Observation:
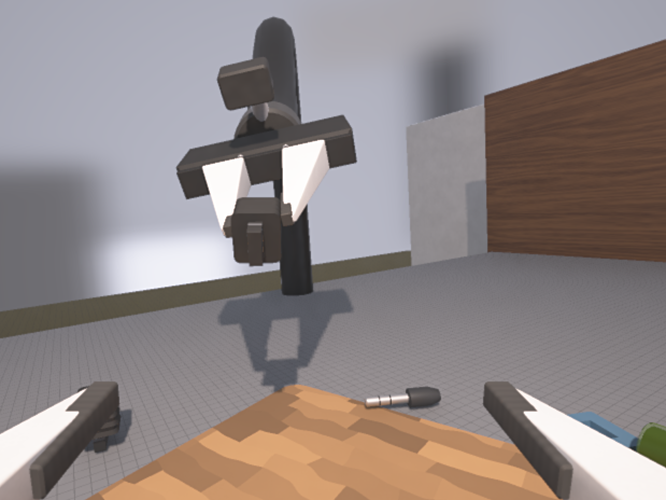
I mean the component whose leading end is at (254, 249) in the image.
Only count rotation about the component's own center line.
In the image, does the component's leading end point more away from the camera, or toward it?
toward
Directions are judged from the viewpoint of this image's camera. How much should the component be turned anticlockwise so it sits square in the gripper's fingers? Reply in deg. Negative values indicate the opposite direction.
12
